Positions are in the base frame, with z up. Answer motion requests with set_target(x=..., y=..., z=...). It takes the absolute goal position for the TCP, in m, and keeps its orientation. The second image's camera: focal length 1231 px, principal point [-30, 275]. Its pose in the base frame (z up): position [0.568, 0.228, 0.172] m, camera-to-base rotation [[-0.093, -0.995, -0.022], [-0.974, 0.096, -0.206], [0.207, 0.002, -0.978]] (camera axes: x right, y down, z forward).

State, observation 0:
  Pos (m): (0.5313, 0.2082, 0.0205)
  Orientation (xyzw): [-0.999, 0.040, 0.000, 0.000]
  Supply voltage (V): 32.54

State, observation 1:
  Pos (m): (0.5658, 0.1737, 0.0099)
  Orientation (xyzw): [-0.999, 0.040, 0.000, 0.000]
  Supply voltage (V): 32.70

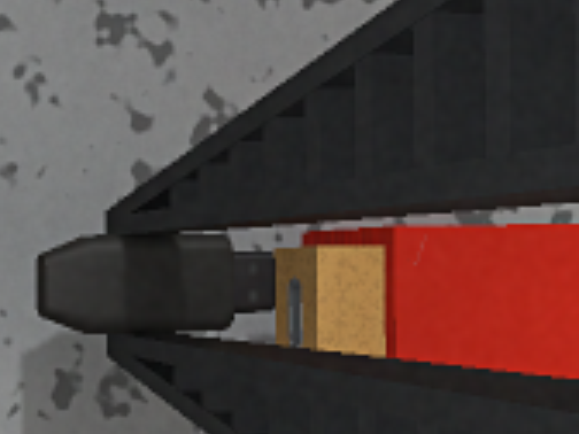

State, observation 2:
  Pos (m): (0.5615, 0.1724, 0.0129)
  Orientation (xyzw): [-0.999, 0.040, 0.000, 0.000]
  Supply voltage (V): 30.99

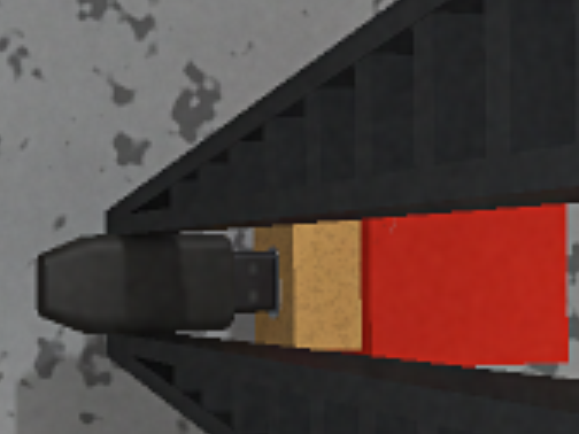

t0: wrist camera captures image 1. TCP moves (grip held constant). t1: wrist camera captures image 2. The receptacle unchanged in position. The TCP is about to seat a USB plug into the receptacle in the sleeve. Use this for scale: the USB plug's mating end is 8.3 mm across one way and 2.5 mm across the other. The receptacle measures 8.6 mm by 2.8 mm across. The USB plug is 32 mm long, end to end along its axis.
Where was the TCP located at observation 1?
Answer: (0.5658, 0.1737, 0.0099)
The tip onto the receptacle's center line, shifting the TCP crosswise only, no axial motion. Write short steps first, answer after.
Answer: Now at (0.5615, 0.1724, 0.0129)
Move by (-0.0001, 0.0000, 0.0001)
x: 0.5615 - 0.0001 = 0.5614
y: 0.1724 + 0.0000 = 0.1724
z: 0.0129 + 0.0001 = 0.0130
Answer: set_target(x=0.5614, y=0.1724, z=0.0130)
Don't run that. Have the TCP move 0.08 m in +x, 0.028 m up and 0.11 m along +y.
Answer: set_target(x=0.6415, y=0.2824, z=0.0409)
